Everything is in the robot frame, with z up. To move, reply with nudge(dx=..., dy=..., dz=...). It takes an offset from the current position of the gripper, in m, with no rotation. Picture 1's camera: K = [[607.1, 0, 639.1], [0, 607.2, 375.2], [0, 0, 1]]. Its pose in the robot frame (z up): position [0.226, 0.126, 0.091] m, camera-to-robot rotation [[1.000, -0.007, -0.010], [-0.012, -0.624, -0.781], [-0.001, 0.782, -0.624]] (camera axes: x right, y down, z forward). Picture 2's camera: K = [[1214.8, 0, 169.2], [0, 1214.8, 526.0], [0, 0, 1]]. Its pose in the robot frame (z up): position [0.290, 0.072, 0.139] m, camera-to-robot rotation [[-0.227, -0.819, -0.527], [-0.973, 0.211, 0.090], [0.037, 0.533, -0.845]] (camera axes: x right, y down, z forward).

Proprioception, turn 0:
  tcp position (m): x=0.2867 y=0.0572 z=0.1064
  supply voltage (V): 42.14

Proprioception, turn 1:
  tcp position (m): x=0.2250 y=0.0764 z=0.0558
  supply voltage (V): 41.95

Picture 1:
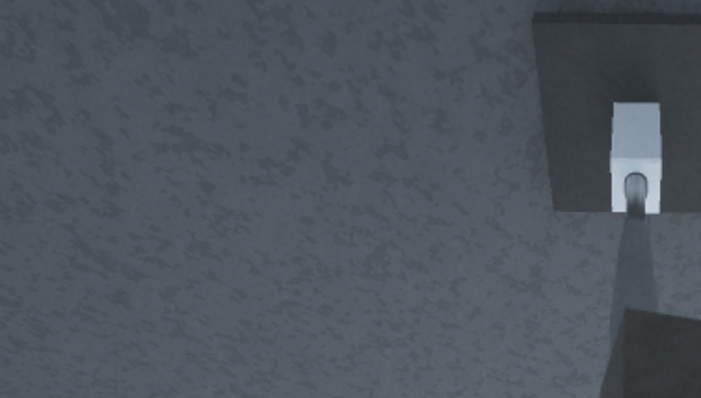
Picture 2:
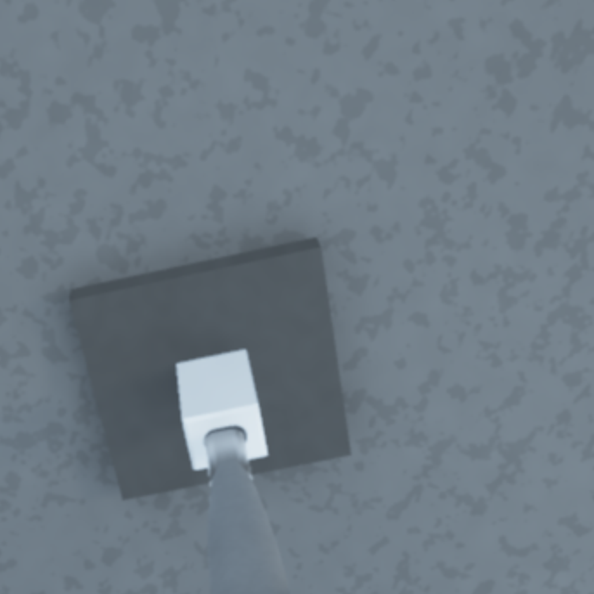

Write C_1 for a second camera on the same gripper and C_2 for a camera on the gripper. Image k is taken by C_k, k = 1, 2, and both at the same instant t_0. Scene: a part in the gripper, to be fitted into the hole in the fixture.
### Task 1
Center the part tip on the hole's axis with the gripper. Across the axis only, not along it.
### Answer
nudge(dx=0.0000, dy=-0.0002, dz=0.0000)
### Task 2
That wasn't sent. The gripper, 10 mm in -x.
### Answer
nudge(dx=-0.0100, dy=0.0000, dz=0.0000)
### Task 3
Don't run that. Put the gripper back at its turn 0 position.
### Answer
nudge(dx=0.0617, dy=-0.0192, dz=0.0506)
